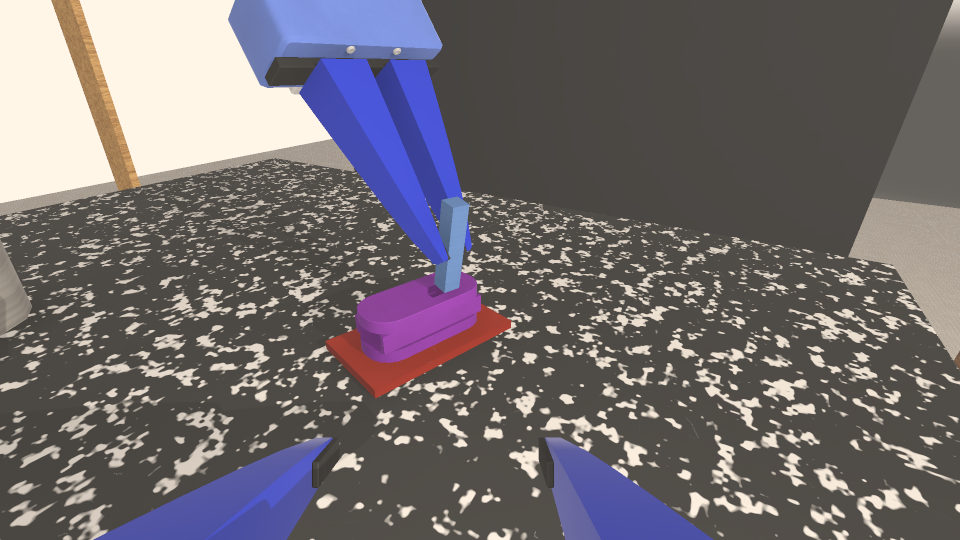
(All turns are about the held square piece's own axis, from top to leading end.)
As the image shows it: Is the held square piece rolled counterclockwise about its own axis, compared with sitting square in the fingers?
no
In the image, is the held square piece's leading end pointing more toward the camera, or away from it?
away
